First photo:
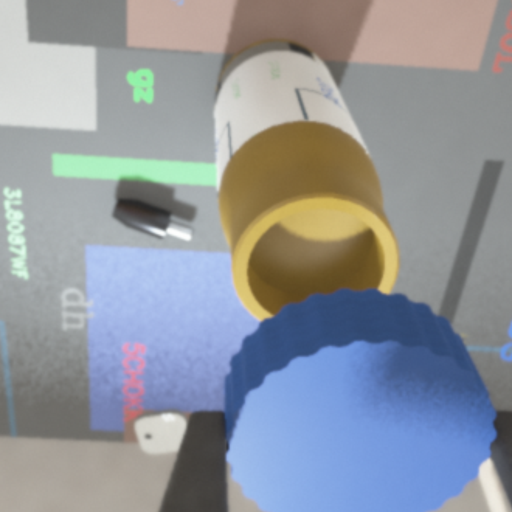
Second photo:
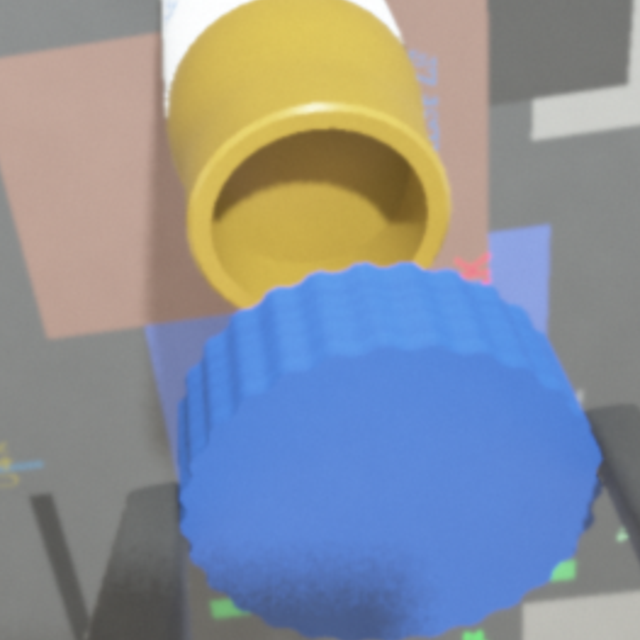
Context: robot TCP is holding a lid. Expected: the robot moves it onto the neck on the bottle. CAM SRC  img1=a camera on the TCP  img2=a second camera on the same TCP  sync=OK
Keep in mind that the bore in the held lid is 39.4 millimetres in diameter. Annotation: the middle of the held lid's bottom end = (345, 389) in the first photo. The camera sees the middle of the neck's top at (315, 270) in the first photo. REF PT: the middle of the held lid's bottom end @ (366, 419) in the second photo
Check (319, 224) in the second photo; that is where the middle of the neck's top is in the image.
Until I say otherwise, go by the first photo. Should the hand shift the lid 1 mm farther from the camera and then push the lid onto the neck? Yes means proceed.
Yes. It's already straight, so go ahead.
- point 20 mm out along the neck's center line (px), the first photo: (328, 323)
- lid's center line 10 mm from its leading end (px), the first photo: (355, 430)
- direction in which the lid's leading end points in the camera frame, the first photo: [0.00, -0.54, 0.84]
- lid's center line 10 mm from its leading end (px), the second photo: (382, 483)
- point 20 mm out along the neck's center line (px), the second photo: (339, 307)
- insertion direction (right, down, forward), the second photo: [0.00, -0.54, 0.84]
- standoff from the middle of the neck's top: 40 mm
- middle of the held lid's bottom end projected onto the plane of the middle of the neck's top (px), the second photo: (320, 228)
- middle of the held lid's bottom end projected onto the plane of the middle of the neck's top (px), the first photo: (315, 267)
